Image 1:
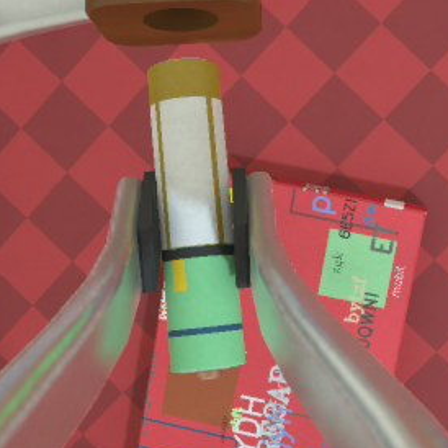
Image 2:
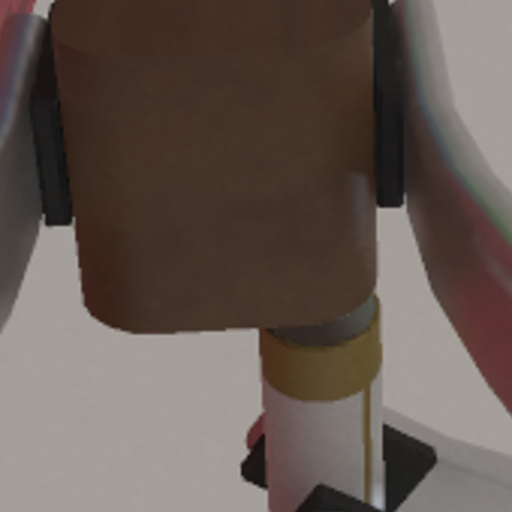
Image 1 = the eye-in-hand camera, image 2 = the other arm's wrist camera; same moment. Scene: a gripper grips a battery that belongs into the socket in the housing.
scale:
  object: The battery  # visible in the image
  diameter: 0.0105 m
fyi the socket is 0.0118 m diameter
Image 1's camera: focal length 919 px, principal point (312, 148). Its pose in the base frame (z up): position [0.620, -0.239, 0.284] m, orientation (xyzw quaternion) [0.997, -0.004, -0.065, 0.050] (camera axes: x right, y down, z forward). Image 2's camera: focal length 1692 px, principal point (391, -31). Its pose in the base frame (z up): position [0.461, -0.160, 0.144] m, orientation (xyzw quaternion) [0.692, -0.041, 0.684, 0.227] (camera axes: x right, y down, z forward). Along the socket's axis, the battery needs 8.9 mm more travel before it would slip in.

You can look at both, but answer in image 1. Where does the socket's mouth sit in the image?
(181, 20)
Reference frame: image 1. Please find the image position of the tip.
(182, 67)
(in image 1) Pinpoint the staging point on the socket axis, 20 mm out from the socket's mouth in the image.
(184, 146)
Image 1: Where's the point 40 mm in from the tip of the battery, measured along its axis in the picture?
(206, 340)
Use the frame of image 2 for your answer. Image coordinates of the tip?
(319, 306)
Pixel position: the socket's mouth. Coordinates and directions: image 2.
(256, 226)
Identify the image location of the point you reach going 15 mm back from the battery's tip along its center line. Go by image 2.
(323, 438)
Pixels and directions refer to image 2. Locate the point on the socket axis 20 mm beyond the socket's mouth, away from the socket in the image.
(268, 418)
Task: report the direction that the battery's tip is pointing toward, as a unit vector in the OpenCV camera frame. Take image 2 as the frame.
[-0.01, -0.88, -0.48]
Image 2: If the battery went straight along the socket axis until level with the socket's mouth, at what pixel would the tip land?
(315, 218)
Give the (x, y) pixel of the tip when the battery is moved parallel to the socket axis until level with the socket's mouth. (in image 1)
(181, 9)
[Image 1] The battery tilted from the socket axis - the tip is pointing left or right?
Left
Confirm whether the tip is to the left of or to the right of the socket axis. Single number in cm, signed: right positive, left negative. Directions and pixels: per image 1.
0.01
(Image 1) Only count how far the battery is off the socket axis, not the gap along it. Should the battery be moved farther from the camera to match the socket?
Yes
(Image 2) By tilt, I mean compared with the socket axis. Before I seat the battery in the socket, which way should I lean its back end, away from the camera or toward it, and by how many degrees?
Toward the camera, by 3 degrees.
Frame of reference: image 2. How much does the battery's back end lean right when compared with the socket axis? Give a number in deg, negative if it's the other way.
0
